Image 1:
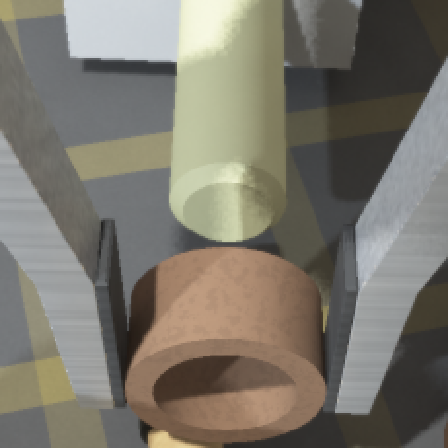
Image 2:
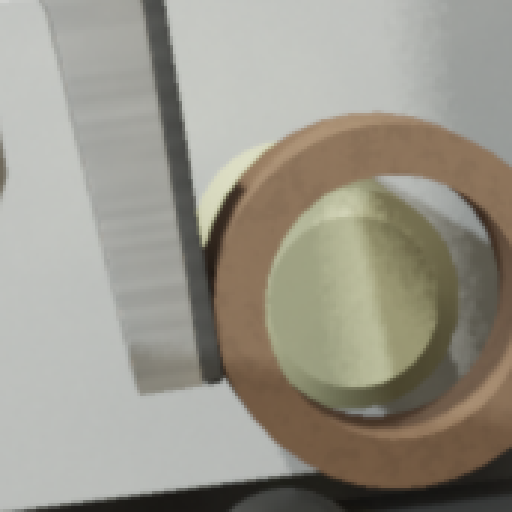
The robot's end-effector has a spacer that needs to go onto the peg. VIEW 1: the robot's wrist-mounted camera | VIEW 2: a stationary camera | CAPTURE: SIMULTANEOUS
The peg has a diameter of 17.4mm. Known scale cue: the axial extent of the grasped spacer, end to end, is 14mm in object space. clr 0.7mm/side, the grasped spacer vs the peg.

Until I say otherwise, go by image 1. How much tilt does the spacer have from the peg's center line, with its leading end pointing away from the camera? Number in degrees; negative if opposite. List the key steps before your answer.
Leading end at (226, 306)
10 mm back along its center line: (225, 368)
If it were straight, that would be at (225, 369)
The difference has a component of 0.4 px closer to the camera
At about 4.02 px/mm, that's 0.4 / 4.02 = 0.1 mm
Its rear end leans asin(0.1 / 10) = 1° that way, so its leading end points farther from the camera
=> 1
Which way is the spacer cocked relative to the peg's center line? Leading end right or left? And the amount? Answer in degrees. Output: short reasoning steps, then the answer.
Leading end at (226, 306)
10 mm back along its center line: (225, 368)
If it were straight, that would be at (225, 369)
The difference has a component of 0.6 px right
At about 7.67 px/mm, that's 0.6 / 7.67 = 0.1 mm
Its rear end leans asin(0.1 / 10) = 1° that way, so its leading end points left
=> Left, 1°
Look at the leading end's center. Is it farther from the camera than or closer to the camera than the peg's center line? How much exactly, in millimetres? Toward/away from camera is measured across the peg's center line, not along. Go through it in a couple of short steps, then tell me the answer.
Leading end at (226, 306), peg at (228, 213)
Gap along the axis ≈ 18.8 mm
Pushed straight on, it lands at (228, 199)
Its miss has a component of 13.4 px closer to the camera
Scale that way ≈ 4.48 px/mm
Offset = 13.4 / 4.48 = 3.0 mm
=> Closer, 3.0 mm
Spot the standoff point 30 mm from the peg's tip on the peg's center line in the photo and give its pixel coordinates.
(224, 388)
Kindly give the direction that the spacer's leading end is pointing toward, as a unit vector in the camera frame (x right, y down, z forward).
[0.00, -0.84, 0.54]
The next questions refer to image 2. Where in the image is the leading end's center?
(374, 289)
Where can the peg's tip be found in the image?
(353, 302)
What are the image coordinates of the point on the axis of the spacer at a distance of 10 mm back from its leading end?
(390, 302)
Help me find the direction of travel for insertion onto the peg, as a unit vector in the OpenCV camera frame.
[-0.19, -0.25, 0.95]
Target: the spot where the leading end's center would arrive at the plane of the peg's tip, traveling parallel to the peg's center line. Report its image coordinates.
(348, 264)
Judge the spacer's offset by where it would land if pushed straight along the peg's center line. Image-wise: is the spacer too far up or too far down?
Too far up
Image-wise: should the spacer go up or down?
Down
